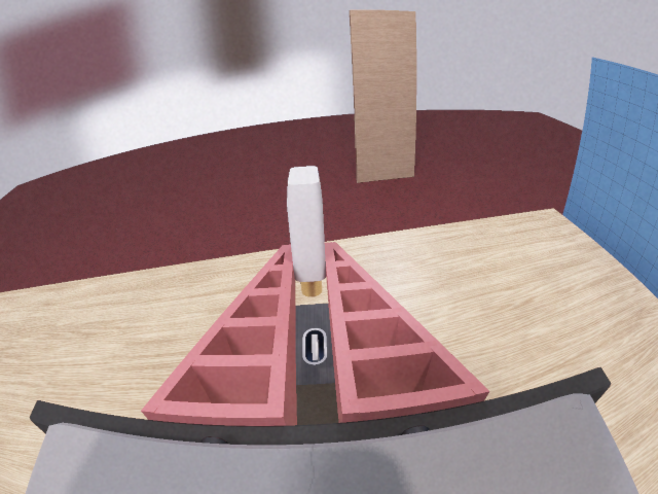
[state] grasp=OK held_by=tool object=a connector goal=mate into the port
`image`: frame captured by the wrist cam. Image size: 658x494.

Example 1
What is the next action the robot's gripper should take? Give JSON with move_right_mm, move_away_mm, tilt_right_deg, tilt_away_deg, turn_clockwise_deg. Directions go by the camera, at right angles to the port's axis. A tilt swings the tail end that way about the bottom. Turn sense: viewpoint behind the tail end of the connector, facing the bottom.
{"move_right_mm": -2.0, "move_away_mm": -3.9, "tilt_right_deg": -2, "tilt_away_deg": -5, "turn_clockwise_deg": 1}
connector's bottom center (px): (311, 283)
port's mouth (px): (314, 345)
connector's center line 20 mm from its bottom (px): (307, 232)
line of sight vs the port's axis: 40°
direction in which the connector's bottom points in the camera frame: [0.04, 0.87, 0.49]
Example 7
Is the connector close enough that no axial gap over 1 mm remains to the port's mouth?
no
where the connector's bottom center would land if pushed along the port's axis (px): (318, 337)
